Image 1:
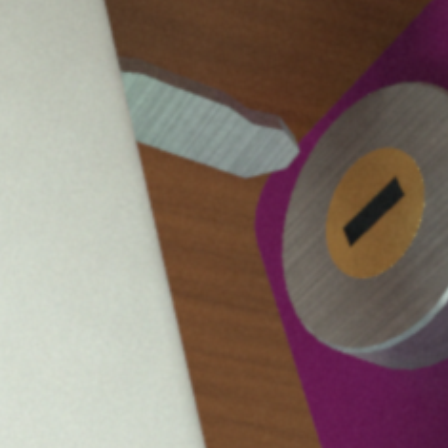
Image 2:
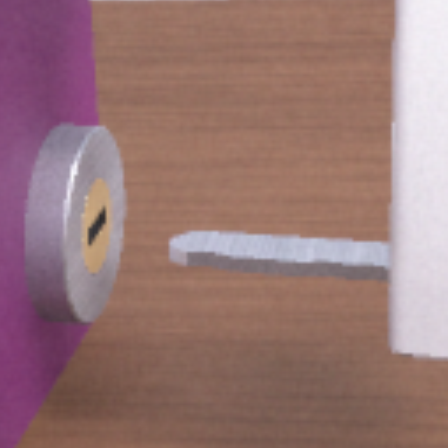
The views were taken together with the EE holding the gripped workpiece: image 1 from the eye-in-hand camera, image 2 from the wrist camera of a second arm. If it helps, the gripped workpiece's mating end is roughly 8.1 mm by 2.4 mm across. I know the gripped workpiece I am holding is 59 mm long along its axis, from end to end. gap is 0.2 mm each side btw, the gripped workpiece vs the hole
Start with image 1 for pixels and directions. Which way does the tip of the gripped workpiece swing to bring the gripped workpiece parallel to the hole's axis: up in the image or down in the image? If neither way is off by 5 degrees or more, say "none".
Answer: none
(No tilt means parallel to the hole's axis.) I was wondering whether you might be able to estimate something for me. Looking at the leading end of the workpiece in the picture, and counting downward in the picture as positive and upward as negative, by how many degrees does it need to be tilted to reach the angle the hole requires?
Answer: +3°
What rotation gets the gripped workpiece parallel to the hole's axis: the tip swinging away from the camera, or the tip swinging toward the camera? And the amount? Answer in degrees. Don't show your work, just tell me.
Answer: away, 3 degrees
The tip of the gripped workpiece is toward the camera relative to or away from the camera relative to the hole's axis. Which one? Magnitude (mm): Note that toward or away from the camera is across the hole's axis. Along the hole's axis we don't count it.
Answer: away, 0.4 mm
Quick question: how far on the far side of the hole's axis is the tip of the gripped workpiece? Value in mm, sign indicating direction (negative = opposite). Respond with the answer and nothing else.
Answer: 0.4
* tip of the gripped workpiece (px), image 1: (290,151)
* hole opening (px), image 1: (373,212)
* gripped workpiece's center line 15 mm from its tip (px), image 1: (161,106)
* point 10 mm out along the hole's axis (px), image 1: (295,181)
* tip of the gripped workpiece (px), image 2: (170,248)
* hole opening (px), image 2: (96,226)
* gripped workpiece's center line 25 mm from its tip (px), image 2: (345,260)
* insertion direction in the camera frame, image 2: [-0.95, -0.08, 0.29]
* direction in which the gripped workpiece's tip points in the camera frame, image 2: [-0.97, -0.07, 0.22]
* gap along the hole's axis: 11.6 mm
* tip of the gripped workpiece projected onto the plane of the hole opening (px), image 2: (93,242)
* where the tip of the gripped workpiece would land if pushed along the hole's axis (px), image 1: (379,188)
